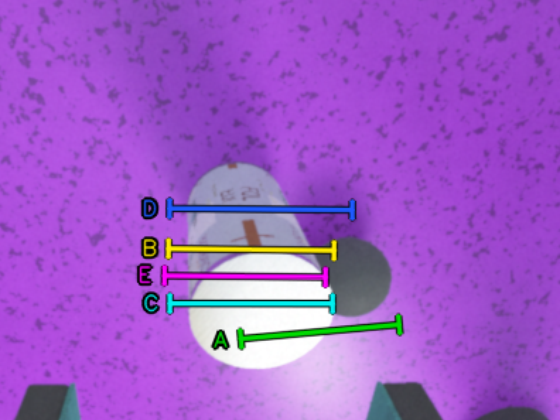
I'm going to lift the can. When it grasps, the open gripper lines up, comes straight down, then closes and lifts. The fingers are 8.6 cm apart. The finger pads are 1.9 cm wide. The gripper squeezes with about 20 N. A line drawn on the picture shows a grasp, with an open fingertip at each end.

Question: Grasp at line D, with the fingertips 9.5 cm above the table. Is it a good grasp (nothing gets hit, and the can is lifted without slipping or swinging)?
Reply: No.
